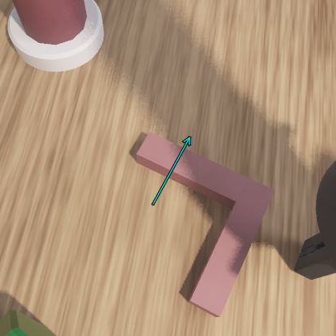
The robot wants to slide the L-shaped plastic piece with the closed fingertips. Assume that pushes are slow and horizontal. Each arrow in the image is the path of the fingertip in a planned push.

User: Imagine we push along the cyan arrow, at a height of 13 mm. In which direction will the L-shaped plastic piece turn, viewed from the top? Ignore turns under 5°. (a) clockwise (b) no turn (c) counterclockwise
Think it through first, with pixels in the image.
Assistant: The push goes from [153, 204] to [189, 137].
In the image, it goes mostly up.
The center of mass is at [212, 209].
The push's line passes left of the center of mass.
Pushing up, left of the center of mass, turns it clockwise.
Answer: a
